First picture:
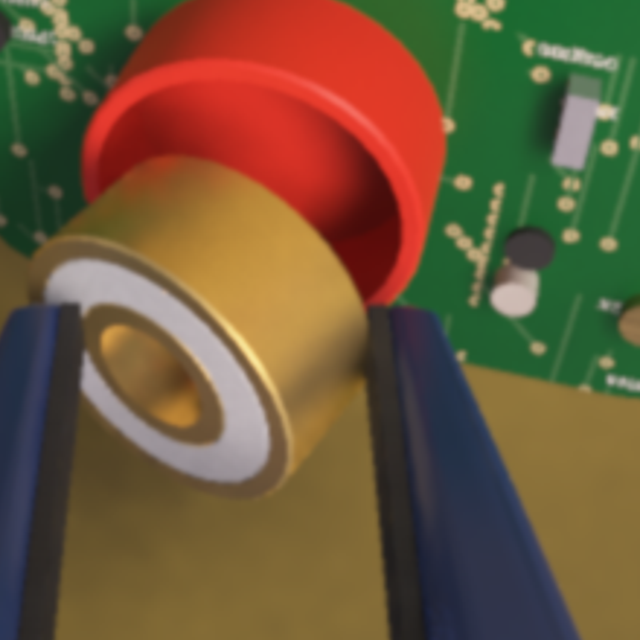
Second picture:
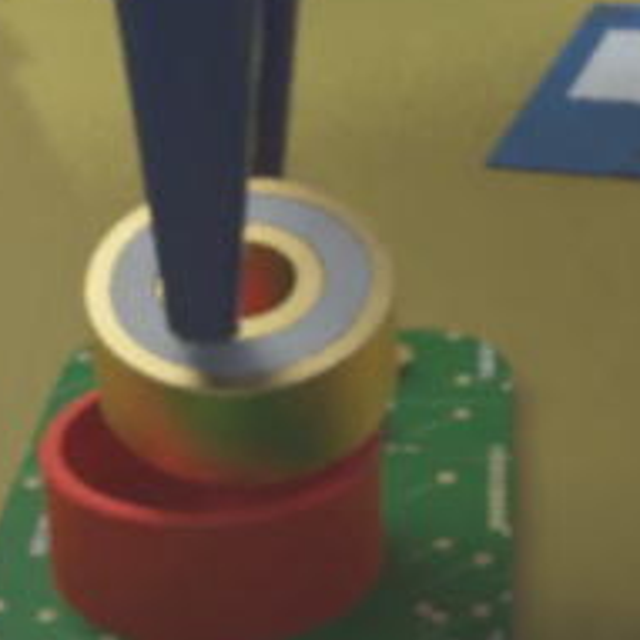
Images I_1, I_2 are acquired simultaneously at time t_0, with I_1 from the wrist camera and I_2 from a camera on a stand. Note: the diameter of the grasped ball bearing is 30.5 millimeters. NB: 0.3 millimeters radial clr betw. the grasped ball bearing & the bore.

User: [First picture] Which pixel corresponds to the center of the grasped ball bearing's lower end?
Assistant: [235, 291]

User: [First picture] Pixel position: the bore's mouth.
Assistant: [245, 211]

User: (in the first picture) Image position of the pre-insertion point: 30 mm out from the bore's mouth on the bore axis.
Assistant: [142, 450]

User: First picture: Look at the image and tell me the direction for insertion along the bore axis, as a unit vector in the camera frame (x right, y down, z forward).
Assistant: [0.29, -0.65, 0.70]

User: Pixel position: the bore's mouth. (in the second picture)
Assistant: [210, 435]

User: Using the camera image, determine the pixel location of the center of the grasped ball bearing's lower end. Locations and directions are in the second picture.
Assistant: [247, 371]

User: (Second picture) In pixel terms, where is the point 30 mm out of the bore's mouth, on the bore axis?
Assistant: [194, 164]

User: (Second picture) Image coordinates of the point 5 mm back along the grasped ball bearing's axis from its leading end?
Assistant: [244, 336]

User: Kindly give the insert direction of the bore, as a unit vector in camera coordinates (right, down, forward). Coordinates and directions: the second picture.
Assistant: [0.05, 0.94, 0.35]

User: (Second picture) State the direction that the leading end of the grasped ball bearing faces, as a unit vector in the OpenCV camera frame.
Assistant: [0.07, 0.77, 0.64]

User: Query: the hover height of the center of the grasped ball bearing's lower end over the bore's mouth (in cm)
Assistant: 0.7 cm

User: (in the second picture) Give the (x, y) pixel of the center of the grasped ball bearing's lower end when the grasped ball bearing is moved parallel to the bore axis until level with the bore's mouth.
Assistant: [250, 431]

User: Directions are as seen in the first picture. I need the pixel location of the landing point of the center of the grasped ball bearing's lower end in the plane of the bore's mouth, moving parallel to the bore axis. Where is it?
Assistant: [255, 243]

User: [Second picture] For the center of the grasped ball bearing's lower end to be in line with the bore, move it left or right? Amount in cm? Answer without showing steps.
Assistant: Left, 0.4 cm

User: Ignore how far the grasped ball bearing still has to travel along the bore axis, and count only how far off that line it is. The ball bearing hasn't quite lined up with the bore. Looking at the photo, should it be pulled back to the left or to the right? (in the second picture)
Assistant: It should be pulled back to the left.

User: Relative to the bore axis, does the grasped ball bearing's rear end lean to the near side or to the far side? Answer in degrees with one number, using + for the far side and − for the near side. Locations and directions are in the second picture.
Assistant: -19

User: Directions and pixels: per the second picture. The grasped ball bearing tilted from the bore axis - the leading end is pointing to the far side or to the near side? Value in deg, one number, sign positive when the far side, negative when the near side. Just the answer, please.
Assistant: 19

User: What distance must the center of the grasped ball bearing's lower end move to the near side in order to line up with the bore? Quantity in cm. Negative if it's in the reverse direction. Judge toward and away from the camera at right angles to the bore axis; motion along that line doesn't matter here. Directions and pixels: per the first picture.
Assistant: 0.4

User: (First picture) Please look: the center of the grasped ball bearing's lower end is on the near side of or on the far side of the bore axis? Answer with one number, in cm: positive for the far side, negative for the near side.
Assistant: 0.4
